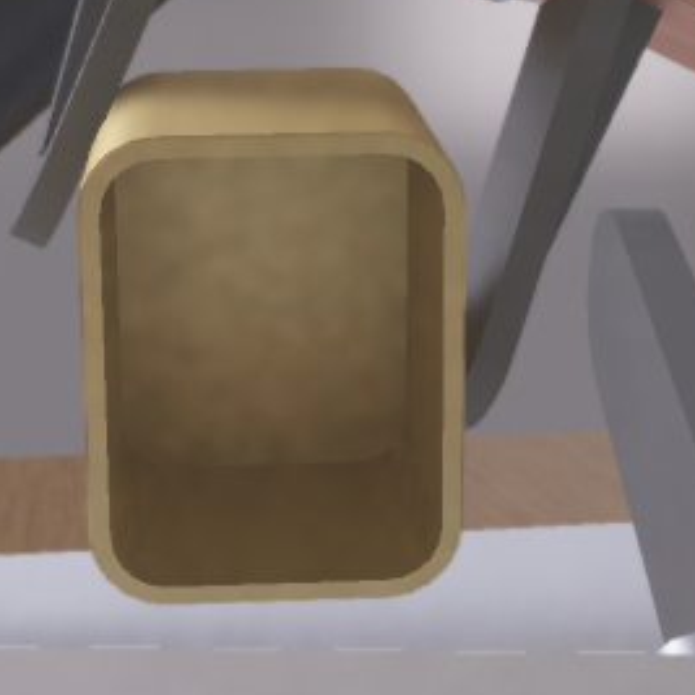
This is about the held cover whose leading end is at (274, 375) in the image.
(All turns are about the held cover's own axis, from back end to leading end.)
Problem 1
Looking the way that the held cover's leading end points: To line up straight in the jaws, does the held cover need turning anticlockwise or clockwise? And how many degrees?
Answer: Anticlockwise, 27°
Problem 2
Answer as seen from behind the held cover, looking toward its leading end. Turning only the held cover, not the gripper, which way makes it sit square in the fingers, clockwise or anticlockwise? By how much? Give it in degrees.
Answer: Anticlockwise, 27°
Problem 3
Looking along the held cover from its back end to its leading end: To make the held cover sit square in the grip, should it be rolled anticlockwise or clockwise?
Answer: Anticlockwise
